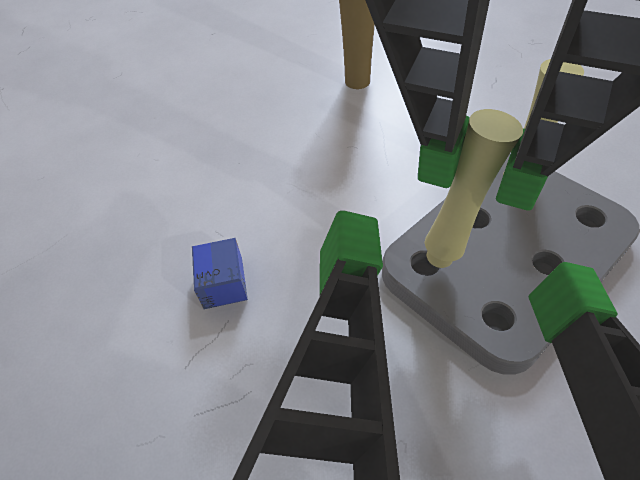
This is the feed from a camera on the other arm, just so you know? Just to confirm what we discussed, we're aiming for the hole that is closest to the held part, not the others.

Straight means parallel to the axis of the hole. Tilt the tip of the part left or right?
Right
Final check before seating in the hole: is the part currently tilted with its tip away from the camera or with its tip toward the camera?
It is tilted with its tip 3° toward the camera.
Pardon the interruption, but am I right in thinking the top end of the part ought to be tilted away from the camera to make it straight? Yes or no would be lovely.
No
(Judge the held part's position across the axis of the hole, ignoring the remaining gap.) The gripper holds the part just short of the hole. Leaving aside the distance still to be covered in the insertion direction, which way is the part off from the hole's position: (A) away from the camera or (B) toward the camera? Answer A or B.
B
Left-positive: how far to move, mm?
4.2 mm
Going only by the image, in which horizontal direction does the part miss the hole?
Rightward
